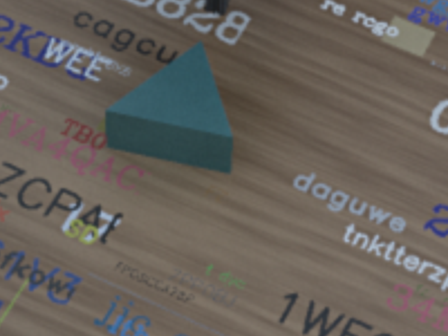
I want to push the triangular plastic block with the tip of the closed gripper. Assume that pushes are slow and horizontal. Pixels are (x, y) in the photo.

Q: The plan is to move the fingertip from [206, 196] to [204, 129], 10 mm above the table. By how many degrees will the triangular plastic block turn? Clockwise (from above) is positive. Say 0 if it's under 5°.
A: -36
